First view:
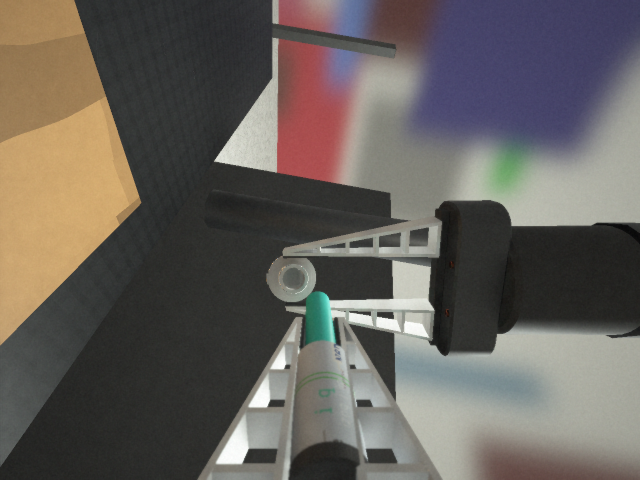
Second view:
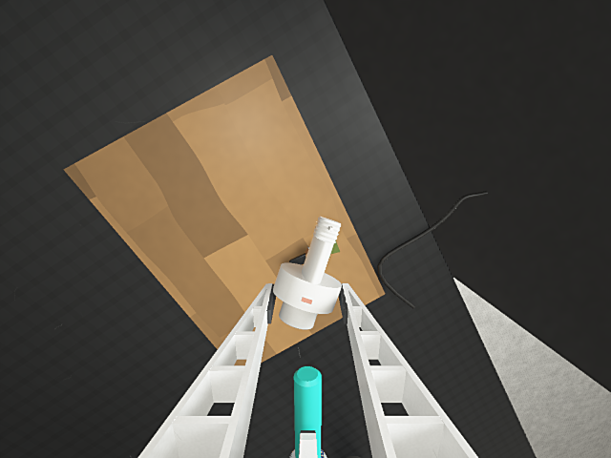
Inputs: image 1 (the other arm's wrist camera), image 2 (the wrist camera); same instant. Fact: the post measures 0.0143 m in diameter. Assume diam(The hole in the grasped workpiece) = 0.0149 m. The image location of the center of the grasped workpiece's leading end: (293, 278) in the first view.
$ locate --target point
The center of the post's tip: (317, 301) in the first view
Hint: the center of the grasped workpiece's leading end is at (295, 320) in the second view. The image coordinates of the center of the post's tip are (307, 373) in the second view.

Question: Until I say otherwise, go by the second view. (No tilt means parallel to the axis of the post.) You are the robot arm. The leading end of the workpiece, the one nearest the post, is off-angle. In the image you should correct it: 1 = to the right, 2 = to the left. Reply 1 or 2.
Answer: 1

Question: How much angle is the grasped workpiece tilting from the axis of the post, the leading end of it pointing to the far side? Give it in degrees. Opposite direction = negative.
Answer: -8

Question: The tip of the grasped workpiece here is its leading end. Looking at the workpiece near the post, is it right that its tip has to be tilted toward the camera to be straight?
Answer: No

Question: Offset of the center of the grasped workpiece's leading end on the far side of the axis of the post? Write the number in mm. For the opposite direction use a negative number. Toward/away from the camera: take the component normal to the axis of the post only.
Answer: +15

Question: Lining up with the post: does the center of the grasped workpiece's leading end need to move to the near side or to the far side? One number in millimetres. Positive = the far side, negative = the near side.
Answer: -15
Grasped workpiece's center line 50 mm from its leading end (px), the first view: (288, 275)
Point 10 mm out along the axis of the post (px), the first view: (317, 293)
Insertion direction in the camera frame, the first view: [0.04, 0.26, -0.97]
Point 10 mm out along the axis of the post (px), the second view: (307, 356)
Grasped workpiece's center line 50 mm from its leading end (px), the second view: (324, 234)
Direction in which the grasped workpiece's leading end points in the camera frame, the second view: [-0.31, 0.95, 0.09]
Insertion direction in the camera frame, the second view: [0.01, 0.97, 0.24]
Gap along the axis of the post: 22 mm
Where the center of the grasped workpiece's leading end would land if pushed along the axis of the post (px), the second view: (296, 354)
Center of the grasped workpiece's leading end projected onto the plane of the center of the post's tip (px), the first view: (292, 292)
